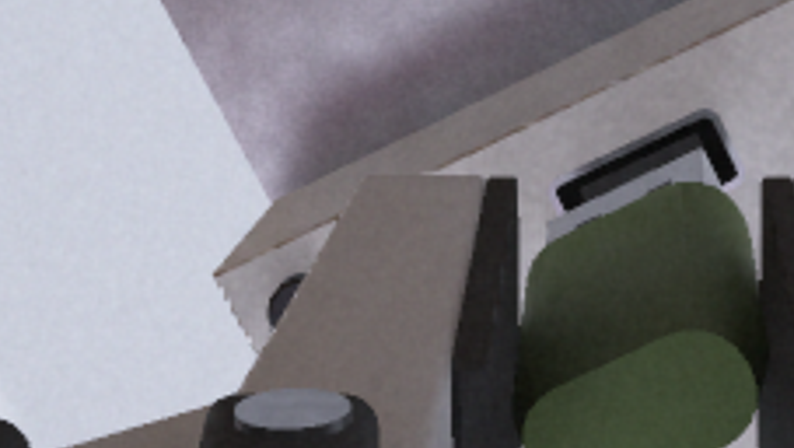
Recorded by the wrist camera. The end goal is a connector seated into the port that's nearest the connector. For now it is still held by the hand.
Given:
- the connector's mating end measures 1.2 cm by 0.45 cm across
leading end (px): (638, 212)
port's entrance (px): (646, 182)
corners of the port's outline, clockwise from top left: (553, 188), (709, 114), (740, 176), (584, 249)
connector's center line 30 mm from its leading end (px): (639, 357)
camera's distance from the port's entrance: 17.5 cm
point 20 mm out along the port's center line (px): (628, 255)
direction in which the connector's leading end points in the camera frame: [0.01, -0.29, 0.96]
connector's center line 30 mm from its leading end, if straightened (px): (605, 341)
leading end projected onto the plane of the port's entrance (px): (645, 183)
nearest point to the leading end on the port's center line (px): (639, 211)
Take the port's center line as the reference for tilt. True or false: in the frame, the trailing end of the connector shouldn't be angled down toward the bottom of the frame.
True
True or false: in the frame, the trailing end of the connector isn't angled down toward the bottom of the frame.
False
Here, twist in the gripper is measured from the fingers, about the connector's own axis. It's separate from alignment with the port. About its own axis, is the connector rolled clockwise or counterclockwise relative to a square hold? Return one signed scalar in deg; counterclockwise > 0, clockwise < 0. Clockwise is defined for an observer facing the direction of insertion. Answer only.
27
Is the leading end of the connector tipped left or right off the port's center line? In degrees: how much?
left, 4°
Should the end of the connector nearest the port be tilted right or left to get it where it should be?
right
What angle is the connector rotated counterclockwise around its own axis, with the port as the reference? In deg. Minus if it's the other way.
0
